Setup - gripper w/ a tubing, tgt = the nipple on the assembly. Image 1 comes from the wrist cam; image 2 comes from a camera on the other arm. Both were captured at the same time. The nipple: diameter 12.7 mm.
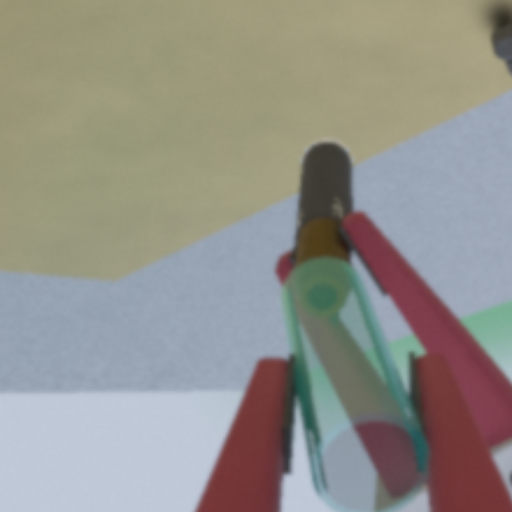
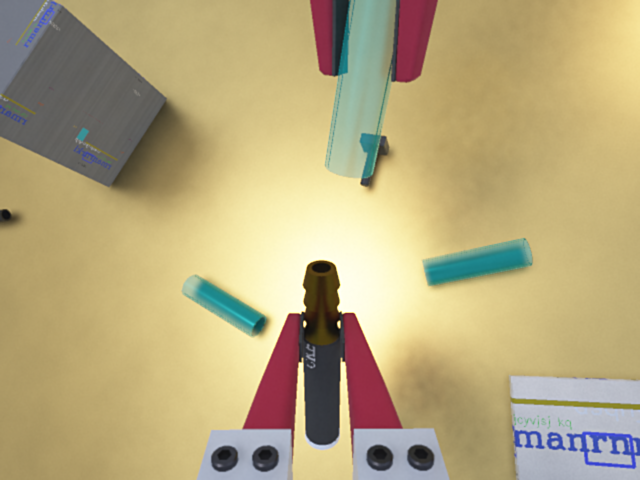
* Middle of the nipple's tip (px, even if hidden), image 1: (322, 296)
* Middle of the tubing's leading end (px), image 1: (323, 297)
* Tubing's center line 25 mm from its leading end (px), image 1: (341, 361)
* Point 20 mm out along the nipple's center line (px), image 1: (321, 346)
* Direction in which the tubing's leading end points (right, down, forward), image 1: [-0.13, -0.29, 0.95]
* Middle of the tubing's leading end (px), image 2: (348, 169)
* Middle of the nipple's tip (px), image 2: (321, 267)
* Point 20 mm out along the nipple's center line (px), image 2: (321, 211)
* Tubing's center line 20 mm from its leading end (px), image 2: (360, 104)
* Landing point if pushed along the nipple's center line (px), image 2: (346, 248)
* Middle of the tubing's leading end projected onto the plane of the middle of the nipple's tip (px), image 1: (325, 231)
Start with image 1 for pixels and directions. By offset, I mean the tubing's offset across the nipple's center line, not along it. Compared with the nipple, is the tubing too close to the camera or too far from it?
Too close
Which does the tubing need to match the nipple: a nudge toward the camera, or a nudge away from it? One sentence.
It needs a nudge away from the camera.
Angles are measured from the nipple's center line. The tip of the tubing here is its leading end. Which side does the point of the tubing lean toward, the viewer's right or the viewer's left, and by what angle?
The viewer's left, 7.0°
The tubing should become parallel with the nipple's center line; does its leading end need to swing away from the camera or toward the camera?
Toward
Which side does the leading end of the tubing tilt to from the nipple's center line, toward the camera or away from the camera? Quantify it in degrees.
Away, 4.9°
